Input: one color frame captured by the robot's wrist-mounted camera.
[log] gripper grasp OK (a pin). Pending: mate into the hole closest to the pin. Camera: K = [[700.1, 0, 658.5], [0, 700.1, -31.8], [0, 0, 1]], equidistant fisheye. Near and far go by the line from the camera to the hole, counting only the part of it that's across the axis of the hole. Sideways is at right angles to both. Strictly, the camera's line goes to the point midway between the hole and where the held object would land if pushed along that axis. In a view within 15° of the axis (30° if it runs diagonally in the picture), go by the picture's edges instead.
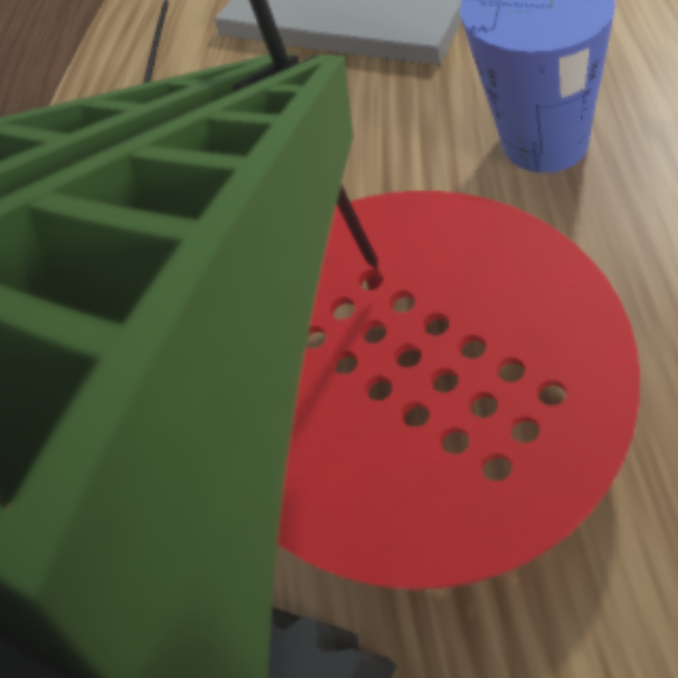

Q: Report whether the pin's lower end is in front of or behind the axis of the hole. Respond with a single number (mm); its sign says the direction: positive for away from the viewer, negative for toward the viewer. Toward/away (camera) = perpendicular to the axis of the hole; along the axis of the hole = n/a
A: -1.9
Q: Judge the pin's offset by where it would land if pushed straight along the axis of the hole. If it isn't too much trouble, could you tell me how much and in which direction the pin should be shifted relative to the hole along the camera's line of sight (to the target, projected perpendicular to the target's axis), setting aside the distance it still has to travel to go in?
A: 1.9 mm away from the camera
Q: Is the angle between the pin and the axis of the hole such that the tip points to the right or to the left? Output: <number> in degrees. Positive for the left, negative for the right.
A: -3
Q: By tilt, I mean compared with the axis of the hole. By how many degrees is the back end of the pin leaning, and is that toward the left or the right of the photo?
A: 3°, toward the left.
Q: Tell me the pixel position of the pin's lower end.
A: (377,270)
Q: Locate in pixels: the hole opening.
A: (370,279)
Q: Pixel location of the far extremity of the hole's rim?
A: (366,270)
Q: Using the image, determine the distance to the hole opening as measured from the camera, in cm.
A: 15.3 cm
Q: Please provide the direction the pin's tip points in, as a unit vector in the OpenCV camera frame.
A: [0.00, 0.84, 0.54]
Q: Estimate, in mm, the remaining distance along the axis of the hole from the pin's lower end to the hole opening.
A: 4.9 mm
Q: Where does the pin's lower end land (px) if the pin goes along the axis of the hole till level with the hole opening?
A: (382,283)
